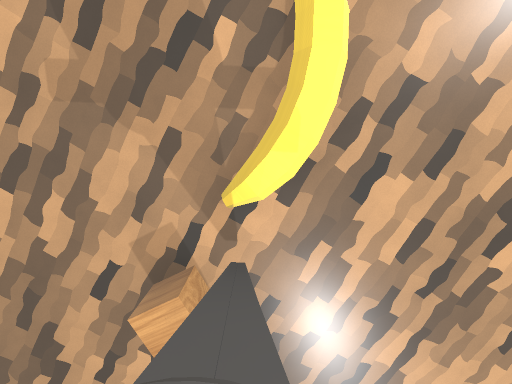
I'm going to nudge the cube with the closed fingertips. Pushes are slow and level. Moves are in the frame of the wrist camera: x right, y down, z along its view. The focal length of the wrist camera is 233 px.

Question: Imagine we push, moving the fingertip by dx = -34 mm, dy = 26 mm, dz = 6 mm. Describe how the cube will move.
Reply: It slides along with almost no turn.

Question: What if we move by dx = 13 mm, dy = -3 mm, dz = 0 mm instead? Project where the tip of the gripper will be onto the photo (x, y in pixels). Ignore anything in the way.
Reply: (257, 261)

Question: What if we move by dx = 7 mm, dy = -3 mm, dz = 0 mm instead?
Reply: (248, 261)
